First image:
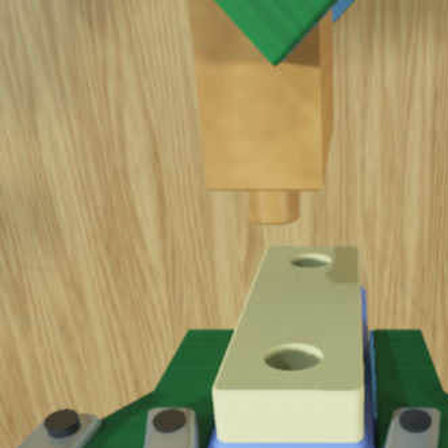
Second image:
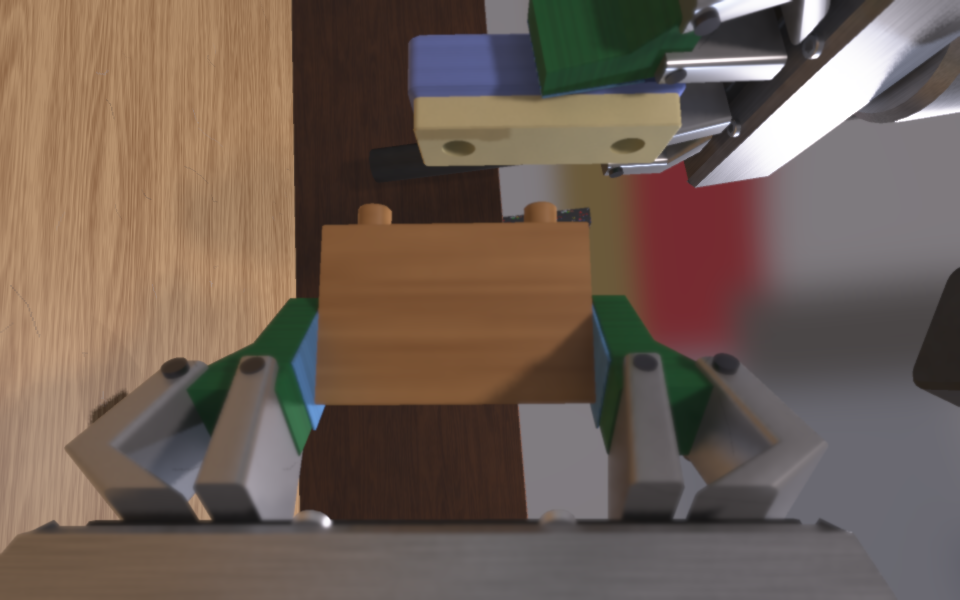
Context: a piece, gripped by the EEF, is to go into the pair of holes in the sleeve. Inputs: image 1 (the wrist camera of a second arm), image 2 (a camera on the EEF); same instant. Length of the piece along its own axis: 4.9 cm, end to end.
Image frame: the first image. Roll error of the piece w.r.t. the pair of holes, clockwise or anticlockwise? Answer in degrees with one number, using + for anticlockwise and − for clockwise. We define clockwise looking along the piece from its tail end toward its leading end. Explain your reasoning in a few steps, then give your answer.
Across its leading end, its midline runs from (265, 190) to (307, 190)
Matched to the pair of holes, that would run from (265, 190) to (307, 190)
So it's rolled about 0°
Answer: 0
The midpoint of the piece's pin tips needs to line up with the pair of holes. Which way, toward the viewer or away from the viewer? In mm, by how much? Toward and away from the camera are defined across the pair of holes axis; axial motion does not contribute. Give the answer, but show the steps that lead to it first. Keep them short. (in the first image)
The first image: leading end at (286, 190), pair of holes at (303, 300)
The second image: leading end at (457, 207), pair of holes at (542, 147)
Let g be the gap along the axis, d the offset away from the first image's camera, and s the offset to the right in the first image
s ≈ -2.2 mm
In the first image it looks 21.1 mm out along the axis: 0.93 g + 0.38 d = 21.1
In the second image it looks -22.0 mm across the axis (right is positive): -1.0 d + 0.03 s = -22.0
Solving: g = 13.7 mm, d = 21.9 mm
Answer: Toward, 21.9 mm
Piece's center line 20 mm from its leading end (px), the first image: (281, 75)
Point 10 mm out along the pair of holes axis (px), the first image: (301, 243)
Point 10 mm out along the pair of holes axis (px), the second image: (543, 185)
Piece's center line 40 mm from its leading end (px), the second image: (457, 365)
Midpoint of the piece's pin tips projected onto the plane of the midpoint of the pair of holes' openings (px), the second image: (457, 156)
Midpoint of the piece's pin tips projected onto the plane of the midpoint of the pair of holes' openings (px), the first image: (289, 259)
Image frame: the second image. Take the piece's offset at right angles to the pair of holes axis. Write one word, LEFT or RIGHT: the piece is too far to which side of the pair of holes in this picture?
LEFT
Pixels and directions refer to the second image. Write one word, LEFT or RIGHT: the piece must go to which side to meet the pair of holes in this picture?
RIGHT
